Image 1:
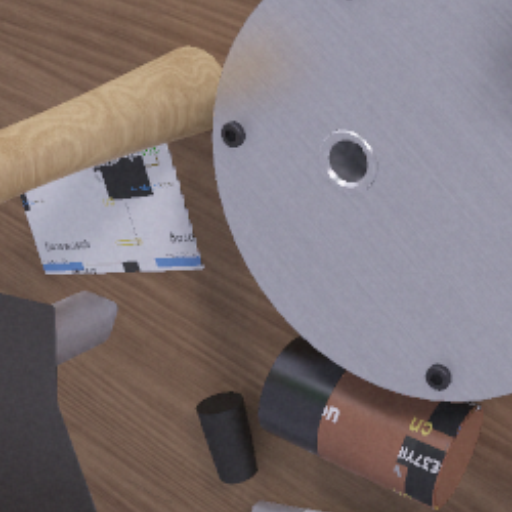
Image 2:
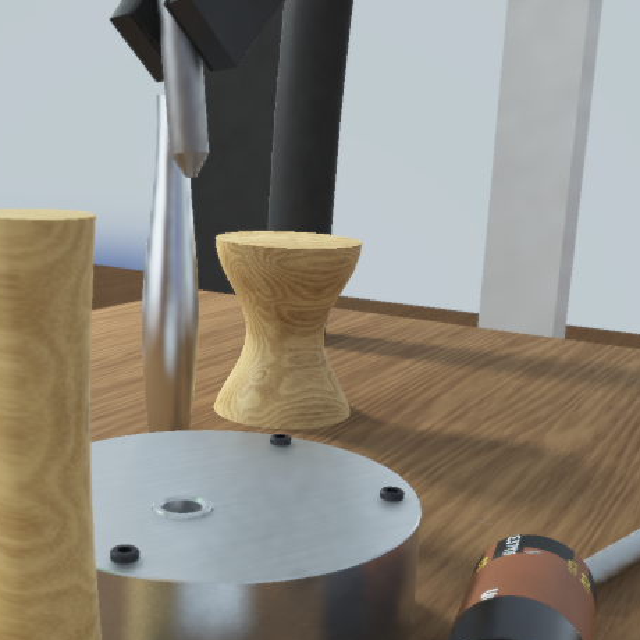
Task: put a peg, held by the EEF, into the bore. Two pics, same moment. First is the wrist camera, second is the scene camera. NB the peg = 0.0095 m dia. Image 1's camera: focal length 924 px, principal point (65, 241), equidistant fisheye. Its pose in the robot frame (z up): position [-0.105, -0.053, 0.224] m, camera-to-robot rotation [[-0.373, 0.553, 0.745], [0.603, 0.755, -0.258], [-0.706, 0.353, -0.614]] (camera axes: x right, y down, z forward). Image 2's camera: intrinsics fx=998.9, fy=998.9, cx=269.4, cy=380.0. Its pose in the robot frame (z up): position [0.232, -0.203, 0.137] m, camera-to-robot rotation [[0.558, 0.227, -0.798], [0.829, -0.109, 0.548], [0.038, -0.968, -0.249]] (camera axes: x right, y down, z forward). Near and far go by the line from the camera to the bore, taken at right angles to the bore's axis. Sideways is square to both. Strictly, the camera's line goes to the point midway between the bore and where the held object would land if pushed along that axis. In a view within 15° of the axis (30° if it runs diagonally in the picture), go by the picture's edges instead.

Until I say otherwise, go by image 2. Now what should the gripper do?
Swing the peg's back end 6° to the right and 5° nearer to the camera, pivoting on its leading end. Move the peg 0.8 mm to the left and 0.5 mm nearer to the camera. Then slide it straight in.
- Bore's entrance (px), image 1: (346, 162)
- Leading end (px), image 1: (112, 307)
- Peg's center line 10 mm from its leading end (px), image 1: (73, 325)
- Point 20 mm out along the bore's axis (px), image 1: (303, 188)
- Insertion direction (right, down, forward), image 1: [0.71, -0.35, 0.61]
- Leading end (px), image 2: (191, 177)
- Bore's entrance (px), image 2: (182, 504)
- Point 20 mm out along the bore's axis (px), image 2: (183, 431)
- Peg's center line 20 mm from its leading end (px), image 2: (184, 91)
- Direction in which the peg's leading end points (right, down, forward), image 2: [0.06, 0.98, 0.17]
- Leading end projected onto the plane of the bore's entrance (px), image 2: (185, 503)
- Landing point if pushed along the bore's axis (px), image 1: (349, 165)
